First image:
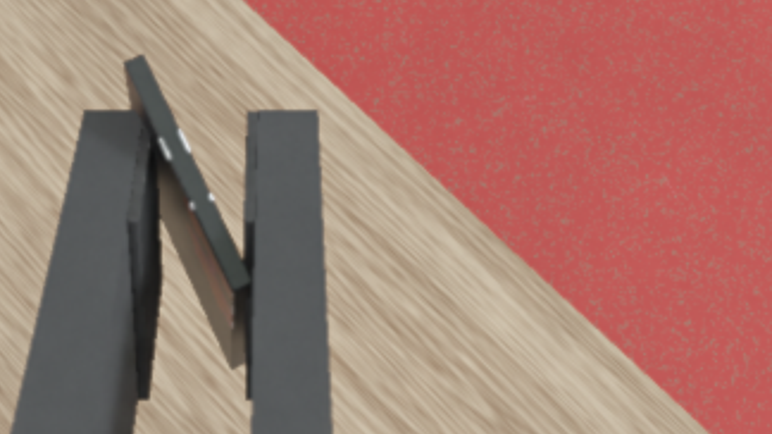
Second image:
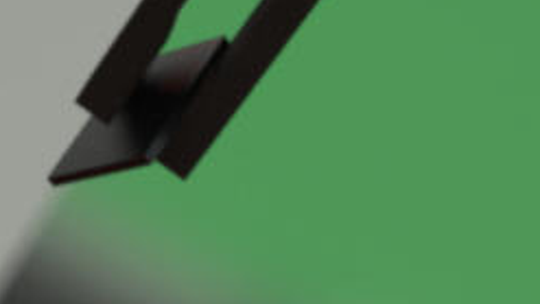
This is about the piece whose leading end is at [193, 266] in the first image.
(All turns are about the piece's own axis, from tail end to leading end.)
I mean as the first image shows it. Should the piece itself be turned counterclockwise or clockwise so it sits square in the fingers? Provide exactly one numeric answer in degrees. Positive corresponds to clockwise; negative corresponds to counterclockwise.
26

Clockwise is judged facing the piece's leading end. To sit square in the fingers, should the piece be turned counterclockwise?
Yes

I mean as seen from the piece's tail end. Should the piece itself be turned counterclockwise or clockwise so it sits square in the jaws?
Clockwise
